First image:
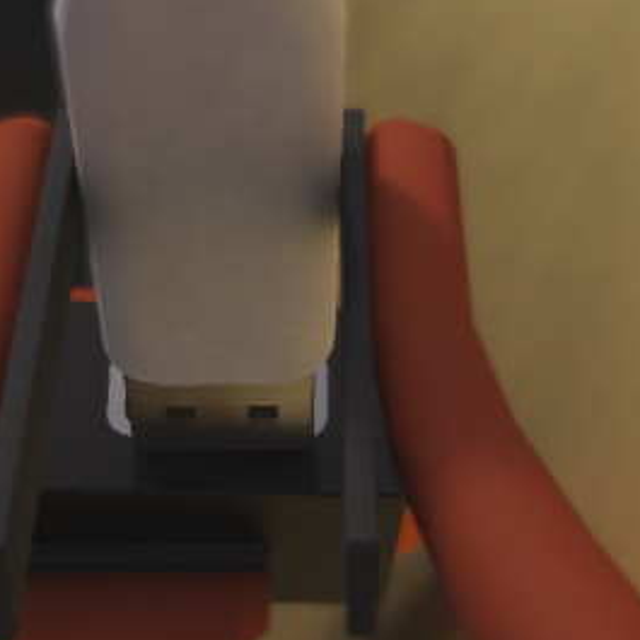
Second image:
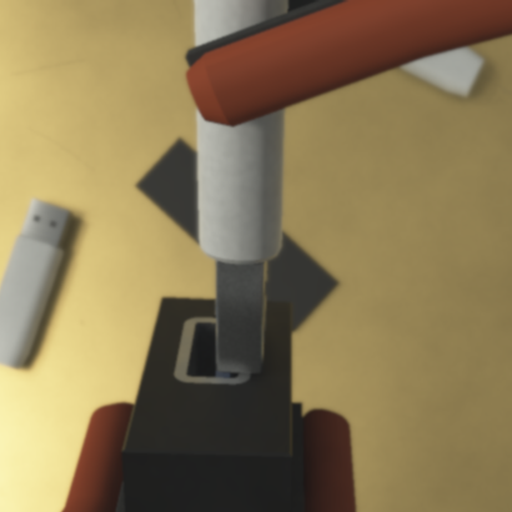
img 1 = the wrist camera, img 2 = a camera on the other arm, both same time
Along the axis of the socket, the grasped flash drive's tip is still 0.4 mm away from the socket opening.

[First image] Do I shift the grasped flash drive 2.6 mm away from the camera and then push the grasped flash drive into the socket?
Not yet. Tilt the grasped flash drive's rear end 3 deg right, pivoting on its tip. Then make that move, and push it straight in.
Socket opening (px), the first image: [218, 389]
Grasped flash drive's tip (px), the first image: [224, 421]
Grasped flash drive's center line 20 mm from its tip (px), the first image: [215, 269]
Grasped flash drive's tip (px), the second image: [242, 344]
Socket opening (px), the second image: [216, 349]
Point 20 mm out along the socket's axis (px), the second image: [215, 154]
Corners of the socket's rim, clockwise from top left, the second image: [195, 322], [243, 324], [238, 379], [185, 377]
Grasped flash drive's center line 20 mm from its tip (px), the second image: [242, 153]
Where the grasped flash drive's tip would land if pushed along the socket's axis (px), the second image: [242, 348]
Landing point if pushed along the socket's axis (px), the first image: [224, 424]
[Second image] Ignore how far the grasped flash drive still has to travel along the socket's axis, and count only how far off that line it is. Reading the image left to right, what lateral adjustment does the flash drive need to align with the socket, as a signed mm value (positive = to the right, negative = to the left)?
-2.6 mm
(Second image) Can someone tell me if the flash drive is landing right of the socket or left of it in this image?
It's landing right of it.
